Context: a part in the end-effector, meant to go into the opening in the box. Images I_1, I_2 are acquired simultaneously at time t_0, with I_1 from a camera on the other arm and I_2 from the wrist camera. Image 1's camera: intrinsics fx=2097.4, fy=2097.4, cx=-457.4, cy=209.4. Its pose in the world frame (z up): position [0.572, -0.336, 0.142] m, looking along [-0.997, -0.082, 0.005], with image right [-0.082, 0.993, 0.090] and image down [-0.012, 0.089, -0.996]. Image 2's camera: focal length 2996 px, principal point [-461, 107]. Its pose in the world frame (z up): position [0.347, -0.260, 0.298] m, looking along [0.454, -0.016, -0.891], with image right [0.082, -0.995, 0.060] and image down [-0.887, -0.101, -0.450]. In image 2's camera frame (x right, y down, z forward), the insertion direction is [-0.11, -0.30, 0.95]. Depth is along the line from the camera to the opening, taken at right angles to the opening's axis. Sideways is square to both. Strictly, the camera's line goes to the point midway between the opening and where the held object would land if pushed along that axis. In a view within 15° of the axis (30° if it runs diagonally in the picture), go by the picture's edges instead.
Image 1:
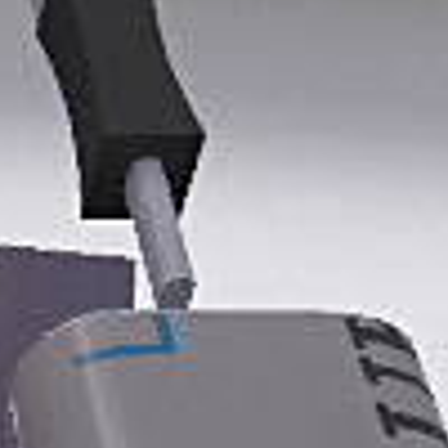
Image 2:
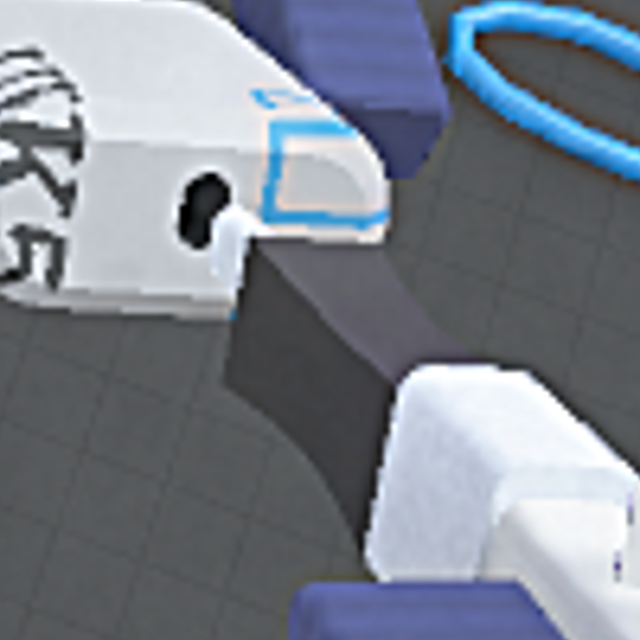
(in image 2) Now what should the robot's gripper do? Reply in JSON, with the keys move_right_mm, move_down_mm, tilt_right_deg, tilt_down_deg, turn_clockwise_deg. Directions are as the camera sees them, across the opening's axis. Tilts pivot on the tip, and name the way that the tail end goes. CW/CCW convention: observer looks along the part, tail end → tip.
{"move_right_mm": 0.0, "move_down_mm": -0.1, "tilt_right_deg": 0, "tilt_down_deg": 0, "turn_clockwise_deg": 0}
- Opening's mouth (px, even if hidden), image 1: [191, 349]
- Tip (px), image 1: [176, 297]
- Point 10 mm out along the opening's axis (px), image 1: [161, 242]
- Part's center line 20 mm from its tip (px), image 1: [121, 102]
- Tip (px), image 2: [229, 240]
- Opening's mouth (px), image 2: [203, 211]
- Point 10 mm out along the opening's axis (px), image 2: [259, 270]
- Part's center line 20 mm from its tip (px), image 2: [353, 372]
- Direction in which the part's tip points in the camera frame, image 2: [-0.11, -0.30, 0.95]
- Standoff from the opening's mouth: 4.8 mm
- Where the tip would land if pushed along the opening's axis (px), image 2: [203, 213]
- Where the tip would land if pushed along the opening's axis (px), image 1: [191, 350]
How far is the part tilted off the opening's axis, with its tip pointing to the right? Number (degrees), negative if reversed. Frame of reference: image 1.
0
